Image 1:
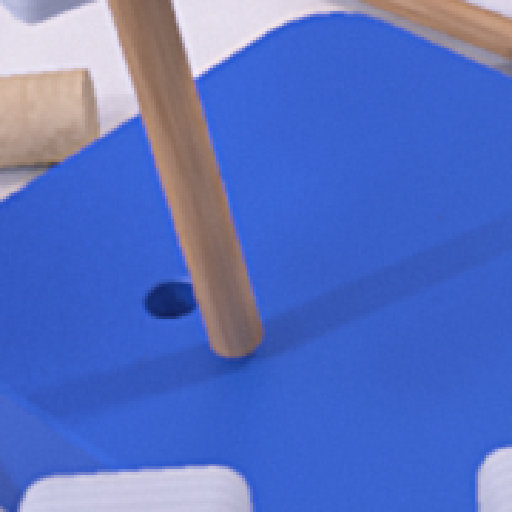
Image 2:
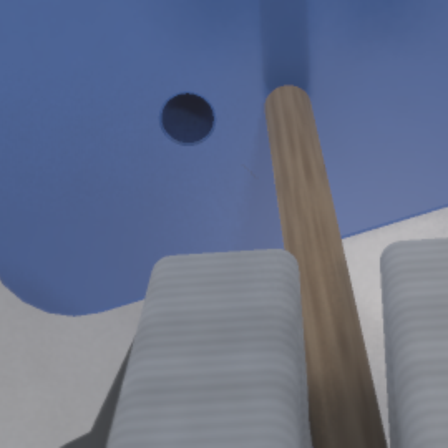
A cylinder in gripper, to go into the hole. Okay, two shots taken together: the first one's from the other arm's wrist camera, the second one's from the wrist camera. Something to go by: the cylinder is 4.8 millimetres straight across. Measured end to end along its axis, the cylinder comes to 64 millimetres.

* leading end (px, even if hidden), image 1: (237, 340)
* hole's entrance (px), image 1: (172, 297)
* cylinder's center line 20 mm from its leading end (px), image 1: (192, 182)
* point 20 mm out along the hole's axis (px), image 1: (139, 123)
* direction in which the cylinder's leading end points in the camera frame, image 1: [0.15, 0.71, 0.69]
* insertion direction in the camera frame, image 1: [0.09, 0.80, 0.60]
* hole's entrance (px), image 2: (187, 119)
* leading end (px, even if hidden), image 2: (287, 105)
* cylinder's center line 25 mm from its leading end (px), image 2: (309, 222)
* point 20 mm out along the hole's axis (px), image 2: (169, 187)
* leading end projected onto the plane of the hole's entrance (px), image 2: (287, 100)
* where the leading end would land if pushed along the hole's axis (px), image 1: (239, 352)
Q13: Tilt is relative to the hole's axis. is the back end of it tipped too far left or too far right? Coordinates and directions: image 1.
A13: left
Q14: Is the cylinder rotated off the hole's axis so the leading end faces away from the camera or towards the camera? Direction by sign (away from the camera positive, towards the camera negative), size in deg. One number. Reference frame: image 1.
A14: 7
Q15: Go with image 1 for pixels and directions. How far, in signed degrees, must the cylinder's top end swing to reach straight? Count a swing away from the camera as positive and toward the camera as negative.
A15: +7°
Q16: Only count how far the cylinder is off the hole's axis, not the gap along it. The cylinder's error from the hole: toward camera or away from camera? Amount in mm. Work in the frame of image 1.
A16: Toward camera, 9.3 mm.
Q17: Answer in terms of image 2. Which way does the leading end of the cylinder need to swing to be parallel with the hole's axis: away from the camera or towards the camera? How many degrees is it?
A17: 6° away
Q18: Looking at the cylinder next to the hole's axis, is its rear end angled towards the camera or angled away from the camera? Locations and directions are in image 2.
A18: away
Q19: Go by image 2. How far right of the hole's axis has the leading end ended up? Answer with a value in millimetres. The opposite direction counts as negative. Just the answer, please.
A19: 10.0
